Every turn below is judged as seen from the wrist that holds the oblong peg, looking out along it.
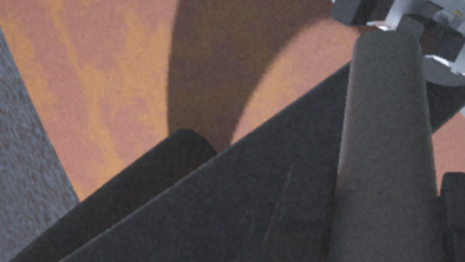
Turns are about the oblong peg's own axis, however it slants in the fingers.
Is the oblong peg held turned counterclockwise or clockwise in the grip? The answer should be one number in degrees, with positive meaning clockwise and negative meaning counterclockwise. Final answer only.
-5
